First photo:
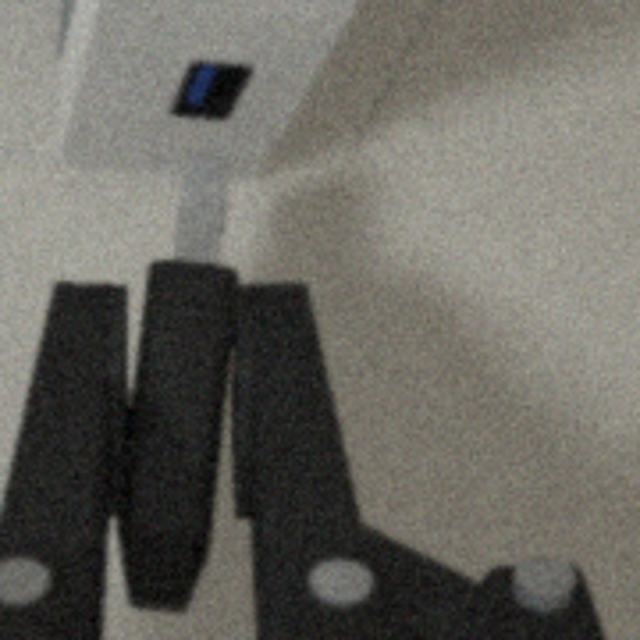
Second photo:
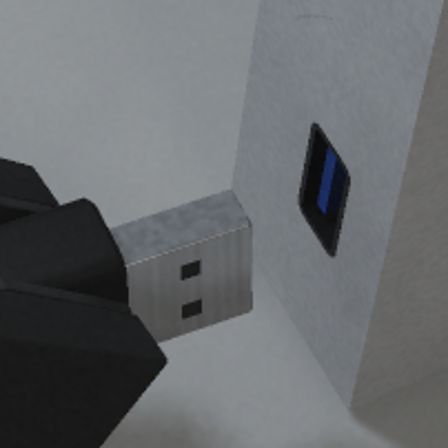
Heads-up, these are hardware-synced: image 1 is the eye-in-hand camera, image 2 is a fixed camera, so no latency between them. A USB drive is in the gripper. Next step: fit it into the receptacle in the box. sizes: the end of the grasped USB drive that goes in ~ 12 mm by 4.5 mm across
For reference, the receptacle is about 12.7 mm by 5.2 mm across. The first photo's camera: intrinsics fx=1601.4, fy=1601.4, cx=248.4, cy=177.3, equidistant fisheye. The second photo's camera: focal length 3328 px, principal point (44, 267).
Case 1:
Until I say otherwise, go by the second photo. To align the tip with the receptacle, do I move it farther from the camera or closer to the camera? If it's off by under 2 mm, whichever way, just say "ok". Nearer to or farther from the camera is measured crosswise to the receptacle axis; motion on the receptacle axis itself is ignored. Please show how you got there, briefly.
The second photo: tip at (242, 250), receptacle at (323, 190)
The first photo: tip at (206, 176), receptacle at (210, 91)
Let g be the gap along the axis, d the offset away from the second photo's camera, and s the offset downward in the second photo
s ≈ 2.0 mm
In the second photo it looks 8.3 mm out along the axis: 0.94 g + 0.34 d = 8.3
In the first photo it looks -0.3 mm across the axis (right is positive): -0.61 d + 0.8 s = -0.3
Solving: g = 7.7 mm, d = 3.1 mm
Answer: closer

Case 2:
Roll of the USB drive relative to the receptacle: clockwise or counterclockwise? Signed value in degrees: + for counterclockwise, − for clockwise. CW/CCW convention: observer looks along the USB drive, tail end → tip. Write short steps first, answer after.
Across its tip, its midline runs from (232, 231) to (253, 268)
Matched to the receptacle, that would run from (232, 229) to (253, 271)
So it's rolled about 9° counterclockwise
Answer: 9

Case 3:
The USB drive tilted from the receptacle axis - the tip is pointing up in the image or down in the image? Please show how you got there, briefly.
Tip at (242, 250)
10 mm back along its center line: (134, 286)
If it were straight, that would be at (139, 293)
The difference has a component of 8.6 px up in the image
At about 11.75 px/mm, that's 8.6 / 11.75 = 0.7 mm
Its tail end leans asin(0.7 / 10) = 4° that way, so its tip points down in the image
Answer: down

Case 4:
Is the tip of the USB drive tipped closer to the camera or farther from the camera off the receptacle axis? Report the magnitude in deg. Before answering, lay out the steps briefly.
If it were straight, the USB drive would be seen about 72° from end-on
It's seen about 76° from end-on
Its tail end leans 76 - 72 = 4° farther from the camera, so its tip points closer to the camera
Answer: closer, 4°

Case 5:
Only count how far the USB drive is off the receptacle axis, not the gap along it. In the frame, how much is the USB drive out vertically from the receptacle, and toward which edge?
2.0 mm, toward the bottom edge

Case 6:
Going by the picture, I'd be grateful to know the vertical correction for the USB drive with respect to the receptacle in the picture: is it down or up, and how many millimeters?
Up, 2.0 mm
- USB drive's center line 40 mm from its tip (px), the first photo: (161, 567)
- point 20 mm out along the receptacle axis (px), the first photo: (208, 279)
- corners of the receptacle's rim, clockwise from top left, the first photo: (195, 63), (248, 67), (223, 118), (174, 114)
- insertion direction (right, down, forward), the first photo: [0.00, -0.93, 0.36]
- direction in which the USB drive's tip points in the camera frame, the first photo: [0.10, -0.93, 0.35]
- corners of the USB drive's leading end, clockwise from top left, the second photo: (231, 186), (252, 223), (253, 312), (233, 275)
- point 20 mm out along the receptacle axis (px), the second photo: (115, 277)
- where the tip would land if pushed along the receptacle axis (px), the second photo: (321, 217)
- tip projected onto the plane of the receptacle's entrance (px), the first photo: (207, 106)

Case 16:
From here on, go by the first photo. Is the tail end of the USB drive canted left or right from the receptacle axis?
left
